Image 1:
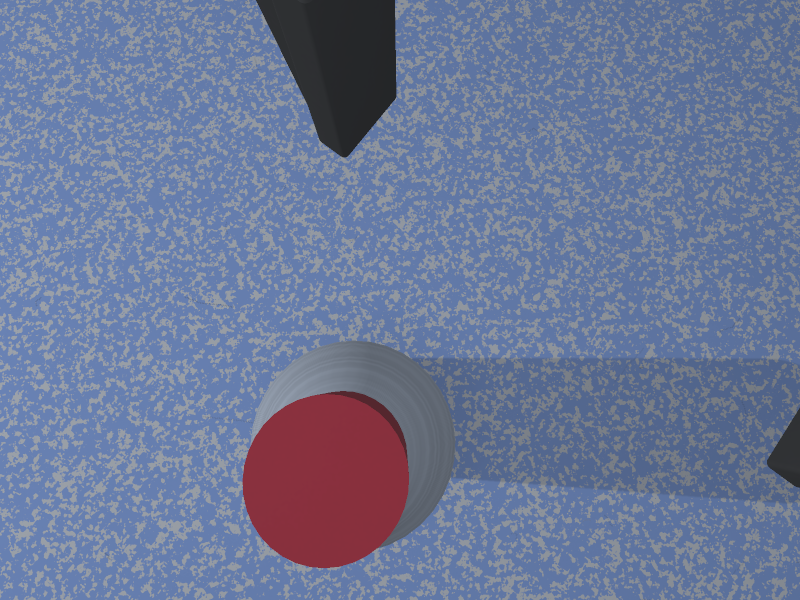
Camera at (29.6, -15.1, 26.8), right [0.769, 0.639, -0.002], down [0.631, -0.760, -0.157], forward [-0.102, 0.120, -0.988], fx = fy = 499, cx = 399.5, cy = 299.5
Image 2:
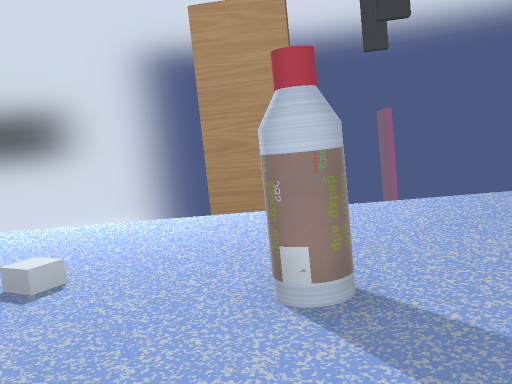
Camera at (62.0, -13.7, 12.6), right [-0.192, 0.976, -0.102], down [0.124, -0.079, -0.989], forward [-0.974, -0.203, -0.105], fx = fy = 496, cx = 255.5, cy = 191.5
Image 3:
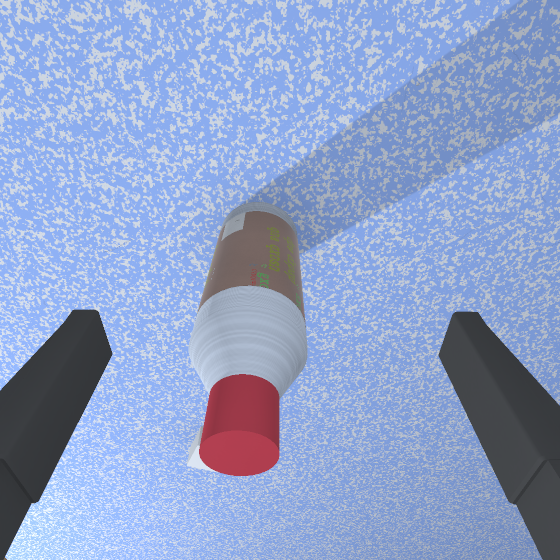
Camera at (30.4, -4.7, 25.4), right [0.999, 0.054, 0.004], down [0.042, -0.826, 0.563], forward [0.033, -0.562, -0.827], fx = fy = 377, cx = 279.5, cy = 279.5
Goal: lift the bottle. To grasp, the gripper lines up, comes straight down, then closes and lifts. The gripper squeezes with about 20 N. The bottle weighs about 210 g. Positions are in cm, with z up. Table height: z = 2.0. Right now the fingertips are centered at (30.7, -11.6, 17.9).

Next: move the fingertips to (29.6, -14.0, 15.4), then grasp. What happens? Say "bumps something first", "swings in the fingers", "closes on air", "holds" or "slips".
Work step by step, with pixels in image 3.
Open fingertips: (114, 335) and (368, 336)
Their height above the table: 13.4 cm
Way in: clear.
Between the pads: nothing. They close 1.1 cm to the side of it.
Answer: closes on air
